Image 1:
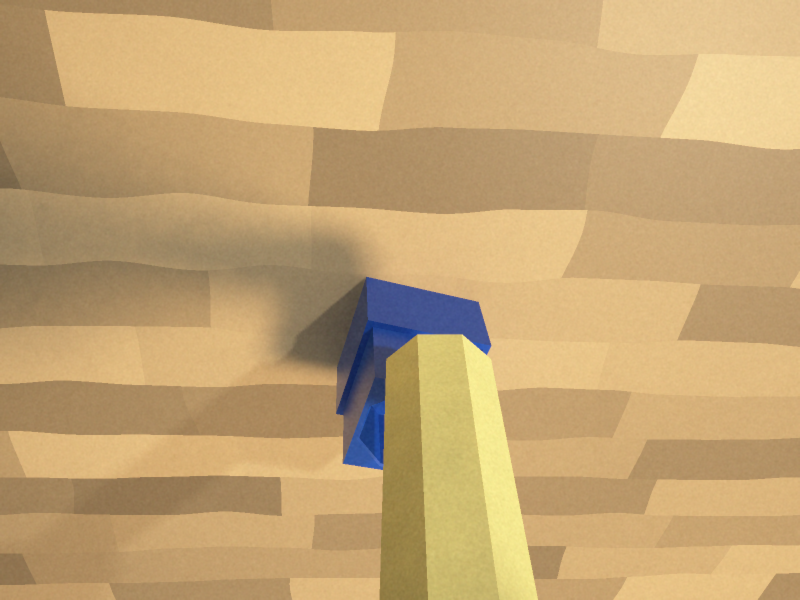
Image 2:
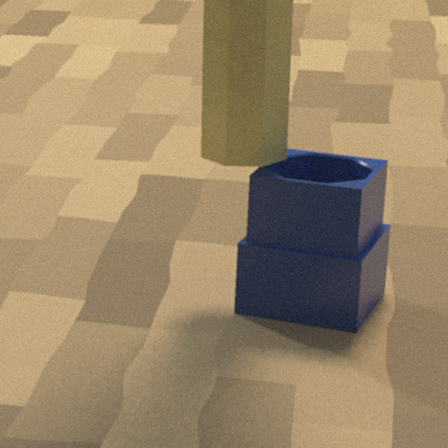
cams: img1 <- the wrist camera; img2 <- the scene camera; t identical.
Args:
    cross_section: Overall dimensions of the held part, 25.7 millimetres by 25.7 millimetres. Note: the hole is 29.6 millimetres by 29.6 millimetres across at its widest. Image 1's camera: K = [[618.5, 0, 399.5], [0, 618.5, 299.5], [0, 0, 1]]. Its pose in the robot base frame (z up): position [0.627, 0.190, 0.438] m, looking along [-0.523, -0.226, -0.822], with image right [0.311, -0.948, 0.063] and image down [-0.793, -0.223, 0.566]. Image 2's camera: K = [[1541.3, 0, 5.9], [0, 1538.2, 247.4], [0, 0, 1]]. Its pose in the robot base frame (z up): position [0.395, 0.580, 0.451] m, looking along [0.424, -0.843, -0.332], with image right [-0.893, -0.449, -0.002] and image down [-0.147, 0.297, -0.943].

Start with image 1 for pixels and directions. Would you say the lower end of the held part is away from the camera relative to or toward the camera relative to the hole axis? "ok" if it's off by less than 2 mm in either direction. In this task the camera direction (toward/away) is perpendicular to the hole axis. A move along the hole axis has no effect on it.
Toward

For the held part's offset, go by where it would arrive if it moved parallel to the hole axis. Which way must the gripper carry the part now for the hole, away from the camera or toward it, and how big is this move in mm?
Away from the camera, 22.0 mm.

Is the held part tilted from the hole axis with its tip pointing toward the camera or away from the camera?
Away

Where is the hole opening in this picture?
(417, 432)

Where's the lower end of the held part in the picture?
(437, 375)

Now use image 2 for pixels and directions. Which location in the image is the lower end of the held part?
(243, 152)

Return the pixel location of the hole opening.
(319, 167)

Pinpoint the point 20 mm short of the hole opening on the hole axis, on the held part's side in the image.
(324, 102)

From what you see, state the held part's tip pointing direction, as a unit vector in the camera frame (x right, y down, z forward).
[0.03, 0.92, 0.39]

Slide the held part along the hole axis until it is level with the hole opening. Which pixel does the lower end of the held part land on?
(243, 160)

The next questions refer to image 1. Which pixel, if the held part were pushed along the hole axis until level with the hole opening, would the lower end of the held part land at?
(436, 368)

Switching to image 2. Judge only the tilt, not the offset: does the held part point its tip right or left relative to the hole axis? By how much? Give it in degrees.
Right, 1°

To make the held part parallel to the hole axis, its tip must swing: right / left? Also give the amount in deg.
Left, 1°
